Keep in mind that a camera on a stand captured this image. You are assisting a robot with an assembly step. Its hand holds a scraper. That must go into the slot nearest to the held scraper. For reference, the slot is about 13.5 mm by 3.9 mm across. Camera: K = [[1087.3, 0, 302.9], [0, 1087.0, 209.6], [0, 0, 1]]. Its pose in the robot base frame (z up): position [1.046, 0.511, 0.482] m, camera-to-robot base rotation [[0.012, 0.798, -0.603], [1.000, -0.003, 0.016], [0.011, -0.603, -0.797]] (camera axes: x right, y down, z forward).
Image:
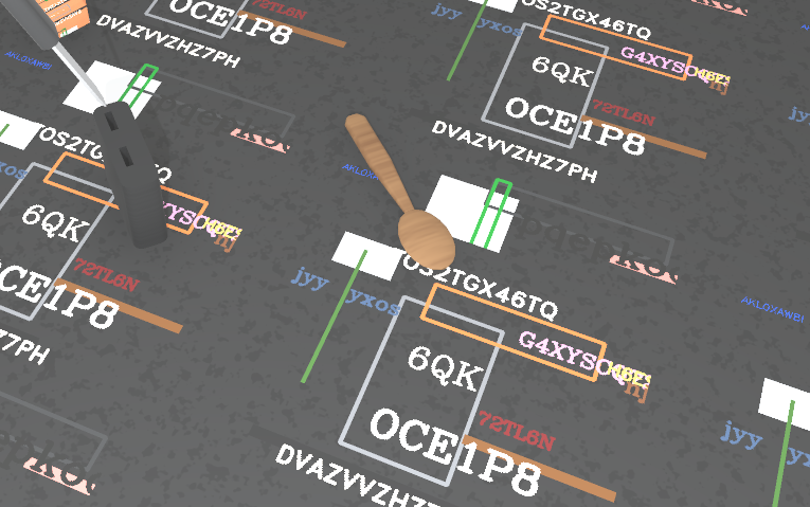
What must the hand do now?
Swing the scraper's top 21° to the right, pivoting on its tip. Turn it 3° anticlockwise, as seen from its top. Move the scraper 1.7 mm to the right and 3.3 mm further from the camera. Then guide it straight in.

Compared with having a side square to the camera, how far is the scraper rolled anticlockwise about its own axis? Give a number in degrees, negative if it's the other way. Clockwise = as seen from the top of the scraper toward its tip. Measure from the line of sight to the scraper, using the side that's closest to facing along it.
-15

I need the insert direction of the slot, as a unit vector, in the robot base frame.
[0.00, 0.00, -1.00]

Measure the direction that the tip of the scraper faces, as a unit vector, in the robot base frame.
[-0.08, 0.35, -0.93]

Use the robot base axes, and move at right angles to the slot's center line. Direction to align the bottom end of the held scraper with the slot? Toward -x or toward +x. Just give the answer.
-x

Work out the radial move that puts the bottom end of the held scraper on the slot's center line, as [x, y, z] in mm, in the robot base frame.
[-3.6, 0.8, 0.0]

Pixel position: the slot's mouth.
(111, 121)

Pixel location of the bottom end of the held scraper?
(104, 102)

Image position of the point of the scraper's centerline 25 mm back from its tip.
(79, 73)

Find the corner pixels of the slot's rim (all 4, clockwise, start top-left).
(104, 113), (111, 111), (118, 128), (111, 131)

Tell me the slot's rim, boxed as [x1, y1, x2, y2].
[104, 111, 118, 131]

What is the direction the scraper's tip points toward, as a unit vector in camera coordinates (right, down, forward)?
[0.34, 0.50, 0.80]

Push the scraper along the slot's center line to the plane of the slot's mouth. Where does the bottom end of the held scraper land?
(109, 126)
